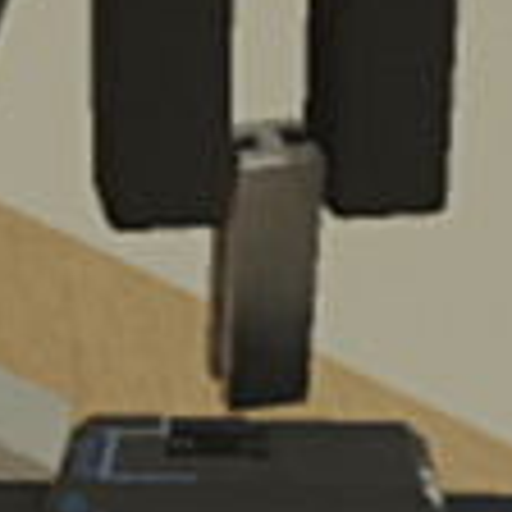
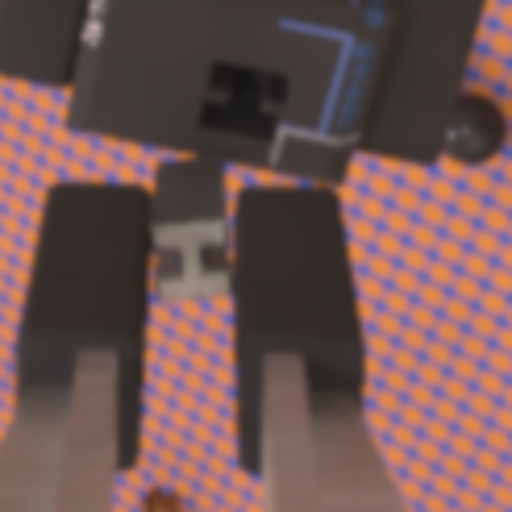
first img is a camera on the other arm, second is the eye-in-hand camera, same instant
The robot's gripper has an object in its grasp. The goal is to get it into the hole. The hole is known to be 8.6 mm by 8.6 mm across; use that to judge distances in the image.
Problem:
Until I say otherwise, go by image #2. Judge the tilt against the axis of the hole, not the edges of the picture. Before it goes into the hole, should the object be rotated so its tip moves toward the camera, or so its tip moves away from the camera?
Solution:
It should be rotated so its tip moves toward the camera.
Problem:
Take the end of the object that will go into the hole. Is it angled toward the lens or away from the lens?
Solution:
Away from the lens
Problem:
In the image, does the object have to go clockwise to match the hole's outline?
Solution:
Yes.
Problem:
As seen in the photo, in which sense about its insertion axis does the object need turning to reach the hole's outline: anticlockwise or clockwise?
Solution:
clockwise
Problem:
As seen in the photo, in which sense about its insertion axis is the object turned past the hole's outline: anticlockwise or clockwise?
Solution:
anticlockwise
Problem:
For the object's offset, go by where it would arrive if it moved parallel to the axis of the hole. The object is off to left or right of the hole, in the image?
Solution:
Left
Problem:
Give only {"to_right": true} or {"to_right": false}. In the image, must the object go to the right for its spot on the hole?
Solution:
{"to_right": true}
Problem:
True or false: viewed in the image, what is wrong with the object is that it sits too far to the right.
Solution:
False
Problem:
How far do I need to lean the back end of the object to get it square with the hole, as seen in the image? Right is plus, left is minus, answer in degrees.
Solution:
-1.6°
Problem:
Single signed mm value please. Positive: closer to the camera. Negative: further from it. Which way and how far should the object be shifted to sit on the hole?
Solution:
10.7
